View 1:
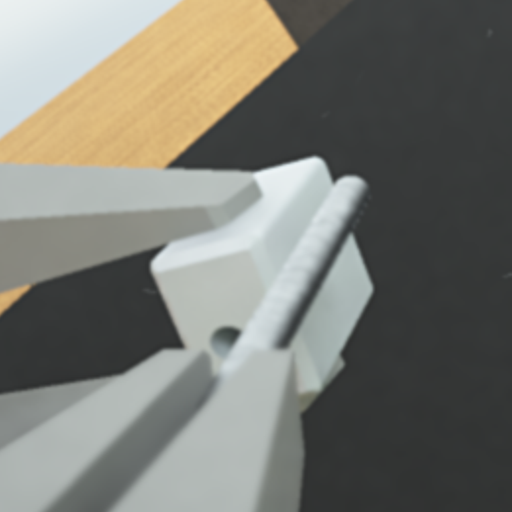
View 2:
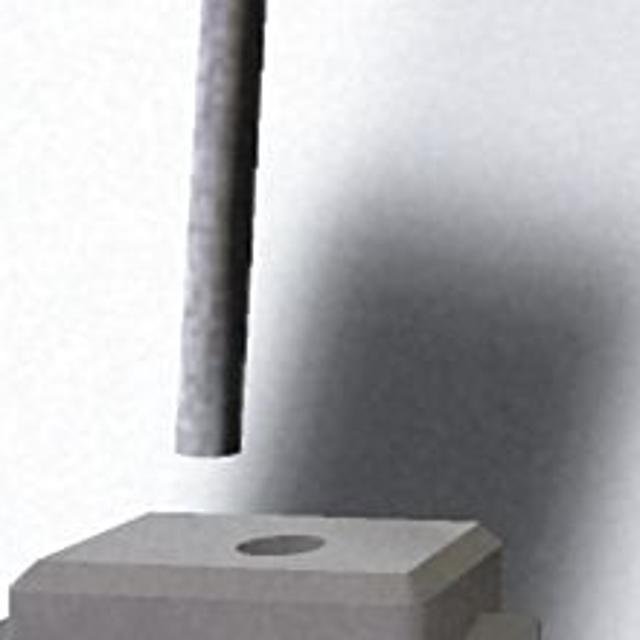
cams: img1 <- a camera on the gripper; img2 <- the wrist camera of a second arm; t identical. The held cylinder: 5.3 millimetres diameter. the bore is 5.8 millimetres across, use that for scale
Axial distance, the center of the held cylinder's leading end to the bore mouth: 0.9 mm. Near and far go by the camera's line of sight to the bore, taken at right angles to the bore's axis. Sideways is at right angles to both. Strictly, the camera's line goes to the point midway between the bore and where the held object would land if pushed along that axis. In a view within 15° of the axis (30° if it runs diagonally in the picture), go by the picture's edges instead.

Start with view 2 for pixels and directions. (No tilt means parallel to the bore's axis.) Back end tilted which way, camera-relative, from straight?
Toward the camera.
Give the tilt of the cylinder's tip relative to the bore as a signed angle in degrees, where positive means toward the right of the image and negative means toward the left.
-3°
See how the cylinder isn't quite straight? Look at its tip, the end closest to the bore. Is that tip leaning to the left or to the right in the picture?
Left
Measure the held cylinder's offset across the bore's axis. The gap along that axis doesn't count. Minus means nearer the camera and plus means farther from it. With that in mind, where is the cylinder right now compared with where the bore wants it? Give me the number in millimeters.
+31.5 mm
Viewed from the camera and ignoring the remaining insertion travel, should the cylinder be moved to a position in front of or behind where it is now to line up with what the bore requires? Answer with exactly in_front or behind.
in_front
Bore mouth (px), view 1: [229, 343]
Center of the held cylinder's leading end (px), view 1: [351, 192]
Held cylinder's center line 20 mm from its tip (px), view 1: [312, 261]
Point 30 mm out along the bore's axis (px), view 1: [141, 465]
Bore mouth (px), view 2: [281, 545]
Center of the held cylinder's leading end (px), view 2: [207, 451]
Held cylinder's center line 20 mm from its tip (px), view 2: [221, 213]
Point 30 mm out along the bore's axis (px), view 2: [285, 103]
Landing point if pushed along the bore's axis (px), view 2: [207, 462]
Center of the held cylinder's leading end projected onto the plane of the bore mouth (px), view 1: [353, 190]
